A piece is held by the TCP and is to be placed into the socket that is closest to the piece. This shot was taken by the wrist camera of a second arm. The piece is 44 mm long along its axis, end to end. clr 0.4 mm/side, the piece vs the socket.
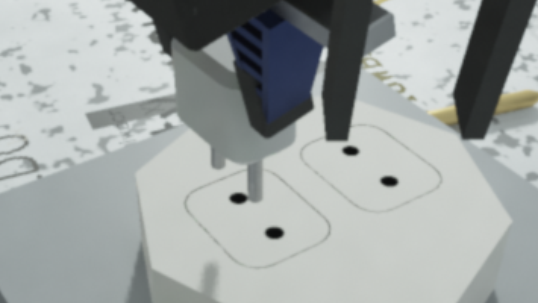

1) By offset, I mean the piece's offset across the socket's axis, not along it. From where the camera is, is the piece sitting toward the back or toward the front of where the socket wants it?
front
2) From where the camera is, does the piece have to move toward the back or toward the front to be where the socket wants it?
back
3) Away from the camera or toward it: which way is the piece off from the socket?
toward
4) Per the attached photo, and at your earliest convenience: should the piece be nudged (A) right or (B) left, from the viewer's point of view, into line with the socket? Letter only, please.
A
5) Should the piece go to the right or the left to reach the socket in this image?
The right
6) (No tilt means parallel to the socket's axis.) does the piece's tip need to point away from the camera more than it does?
yes
